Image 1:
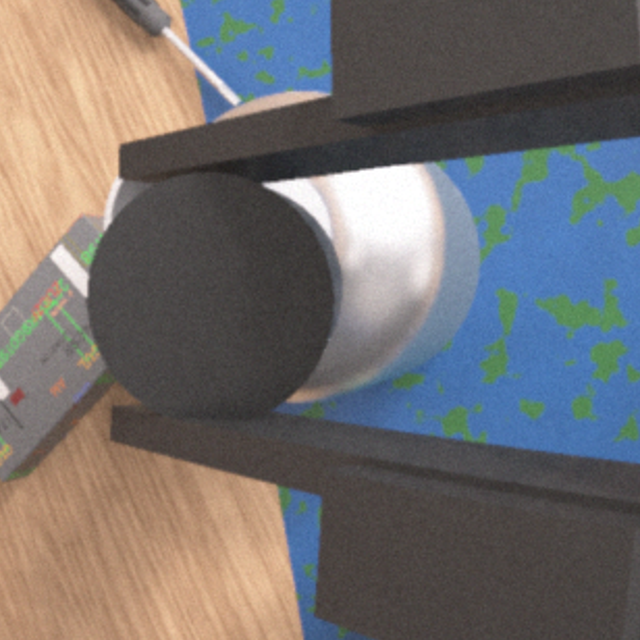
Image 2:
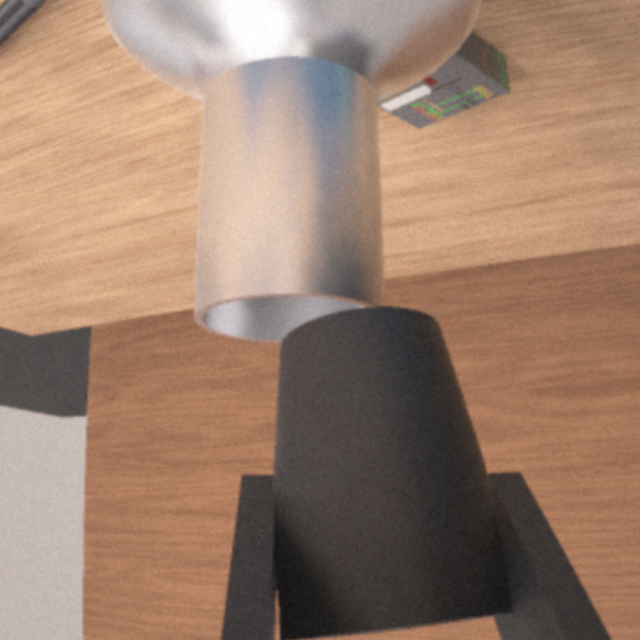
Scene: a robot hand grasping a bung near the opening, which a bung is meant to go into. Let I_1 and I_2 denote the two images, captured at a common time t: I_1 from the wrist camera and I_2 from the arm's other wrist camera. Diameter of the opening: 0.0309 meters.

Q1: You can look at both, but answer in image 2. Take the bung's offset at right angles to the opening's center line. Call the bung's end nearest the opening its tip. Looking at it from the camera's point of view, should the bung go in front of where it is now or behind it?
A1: behind

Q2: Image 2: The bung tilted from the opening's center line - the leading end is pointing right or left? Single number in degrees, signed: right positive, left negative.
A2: -6

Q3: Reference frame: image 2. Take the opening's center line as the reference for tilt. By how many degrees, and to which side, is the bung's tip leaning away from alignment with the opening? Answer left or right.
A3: 6 degrees, left

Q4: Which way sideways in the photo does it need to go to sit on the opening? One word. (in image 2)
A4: left

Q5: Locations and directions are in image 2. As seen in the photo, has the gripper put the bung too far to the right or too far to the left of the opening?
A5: It has put it too far to the right.

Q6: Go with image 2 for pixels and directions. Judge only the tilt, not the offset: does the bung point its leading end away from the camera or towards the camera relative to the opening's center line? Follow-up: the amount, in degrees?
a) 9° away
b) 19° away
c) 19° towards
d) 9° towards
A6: a

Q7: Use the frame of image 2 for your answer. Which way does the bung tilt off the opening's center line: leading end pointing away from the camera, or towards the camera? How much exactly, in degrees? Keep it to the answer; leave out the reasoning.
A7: Away, 9°
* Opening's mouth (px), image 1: [183, 221]
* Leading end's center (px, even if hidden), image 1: [265, 278]
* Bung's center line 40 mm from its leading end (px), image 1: [211, 298]
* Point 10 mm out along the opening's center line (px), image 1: [160, 216]
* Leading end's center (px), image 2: [360, 340]
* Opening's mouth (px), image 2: [290, 320]
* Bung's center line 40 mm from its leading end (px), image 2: [394, 608]
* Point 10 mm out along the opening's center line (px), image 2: [290, 376]
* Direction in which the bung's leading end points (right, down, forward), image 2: [-0.10, -0.93, 0.36]
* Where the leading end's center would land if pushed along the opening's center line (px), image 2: [359, 288]
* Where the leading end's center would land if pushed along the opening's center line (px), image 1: [280, 279]
